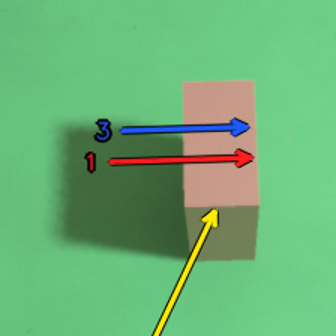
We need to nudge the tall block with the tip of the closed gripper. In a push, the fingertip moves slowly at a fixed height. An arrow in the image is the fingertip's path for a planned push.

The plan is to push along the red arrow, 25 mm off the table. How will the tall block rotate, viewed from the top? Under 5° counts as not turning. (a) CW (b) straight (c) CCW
a
